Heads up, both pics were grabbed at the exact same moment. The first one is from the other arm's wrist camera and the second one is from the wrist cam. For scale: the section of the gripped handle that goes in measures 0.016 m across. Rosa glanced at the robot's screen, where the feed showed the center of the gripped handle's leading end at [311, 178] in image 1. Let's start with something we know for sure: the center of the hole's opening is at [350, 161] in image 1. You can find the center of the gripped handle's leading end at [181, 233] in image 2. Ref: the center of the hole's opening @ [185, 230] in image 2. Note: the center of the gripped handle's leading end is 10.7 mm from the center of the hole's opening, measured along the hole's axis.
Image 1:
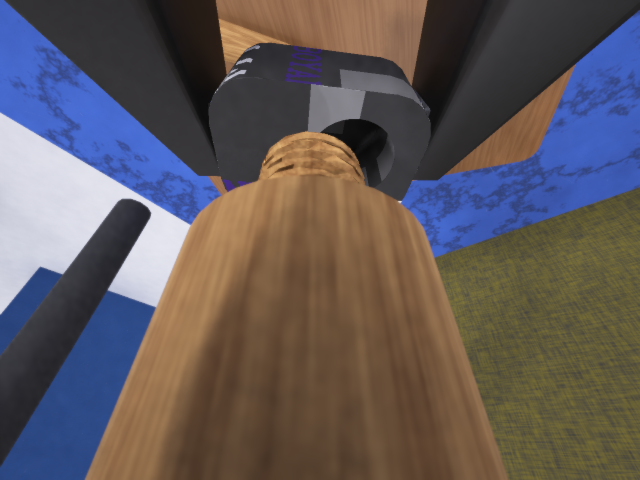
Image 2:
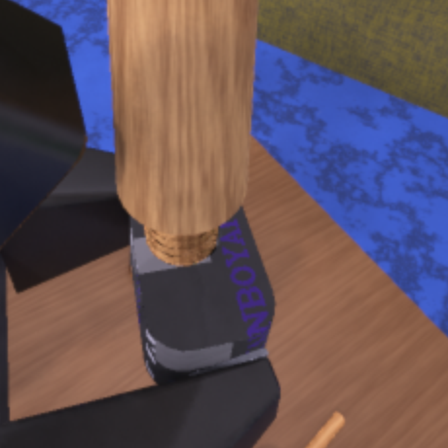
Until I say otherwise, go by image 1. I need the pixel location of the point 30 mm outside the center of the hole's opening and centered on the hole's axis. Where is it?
[366, 302]

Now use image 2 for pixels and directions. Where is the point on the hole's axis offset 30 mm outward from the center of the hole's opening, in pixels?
[192, 142]

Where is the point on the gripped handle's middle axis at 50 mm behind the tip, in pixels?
[182, 45]

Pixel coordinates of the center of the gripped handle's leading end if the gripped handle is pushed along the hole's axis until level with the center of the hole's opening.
[179, 261]

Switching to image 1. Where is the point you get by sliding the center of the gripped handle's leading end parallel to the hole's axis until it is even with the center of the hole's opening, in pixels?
[313, 142]

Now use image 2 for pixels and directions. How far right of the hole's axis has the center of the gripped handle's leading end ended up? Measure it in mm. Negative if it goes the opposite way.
-0.9

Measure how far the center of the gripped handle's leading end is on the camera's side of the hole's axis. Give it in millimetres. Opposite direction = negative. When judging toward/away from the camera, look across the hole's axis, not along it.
8.1

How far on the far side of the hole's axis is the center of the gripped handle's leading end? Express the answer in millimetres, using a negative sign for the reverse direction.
-8.1

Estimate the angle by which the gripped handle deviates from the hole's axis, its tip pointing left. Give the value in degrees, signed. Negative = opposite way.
-2

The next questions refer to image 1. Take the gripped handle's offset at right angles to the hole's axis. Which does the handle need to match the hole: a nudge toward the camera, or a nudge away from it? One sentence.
It needs a nudge away from the camera.

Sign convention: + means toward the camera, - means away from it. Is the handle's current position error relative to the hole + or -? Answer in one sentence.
The error is +.
